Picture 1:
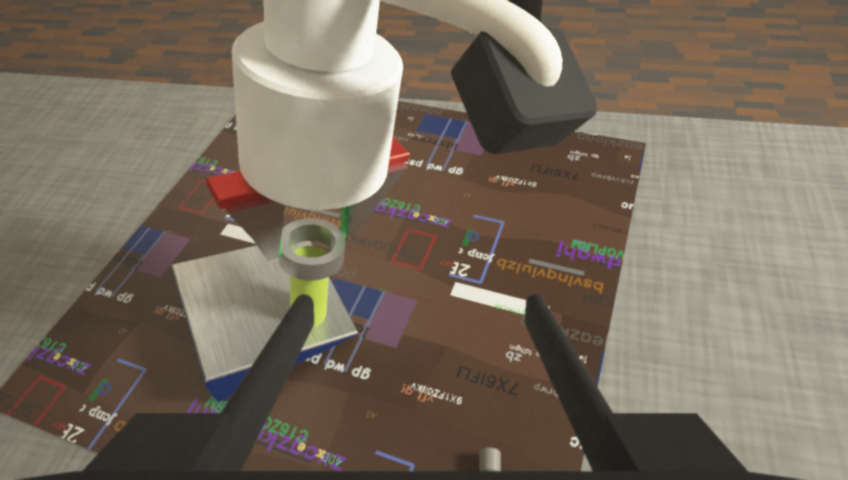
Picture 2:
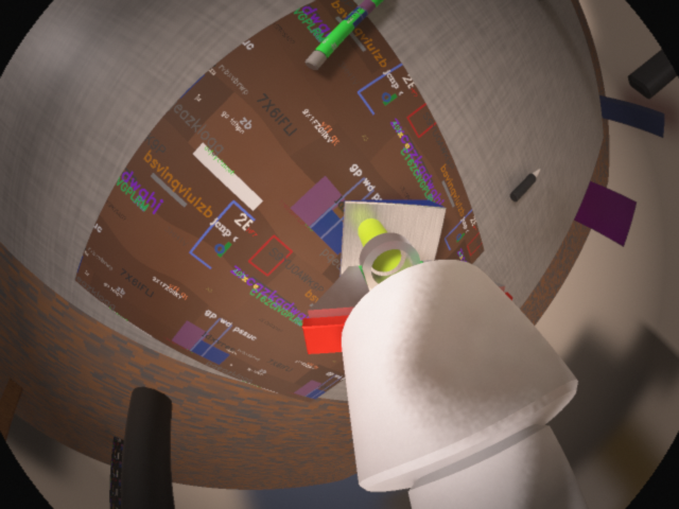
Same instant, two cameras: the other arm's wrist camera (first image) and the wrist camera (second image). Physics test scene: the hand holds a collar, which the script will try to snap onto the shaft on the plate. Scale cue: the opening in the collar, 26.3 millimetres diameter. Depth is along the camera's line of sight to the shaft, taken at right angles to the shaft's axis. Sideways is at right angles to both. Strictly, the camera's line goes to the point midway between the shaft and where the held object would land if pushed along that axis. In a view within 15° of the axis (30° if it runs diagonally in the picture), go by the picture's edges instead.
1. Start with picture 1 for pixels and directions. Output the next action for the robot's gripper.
It's lined up and straight, so push it straight on.
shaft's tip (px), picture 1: x=309, y=259
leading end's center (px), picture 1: x=311, y=256
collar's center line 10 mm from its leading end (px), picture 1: x=311, y=244
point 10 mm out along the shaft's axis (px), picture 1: x=310, y=247
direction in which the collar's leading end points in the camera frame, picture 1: [-0.16, 0.72, 0.68]
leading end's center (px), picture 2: x=386, y=258
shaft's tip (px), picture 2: x=385, y=257
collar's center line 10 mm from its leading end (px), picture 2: x=390, y=266
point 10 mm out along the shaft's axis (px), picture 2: x=389, y=265
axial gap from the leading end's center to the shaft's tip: 3 mm
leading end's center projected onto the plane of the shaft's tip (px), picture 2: x=385, y=256
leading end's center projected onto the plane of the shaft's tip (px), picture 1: x=310, y=260
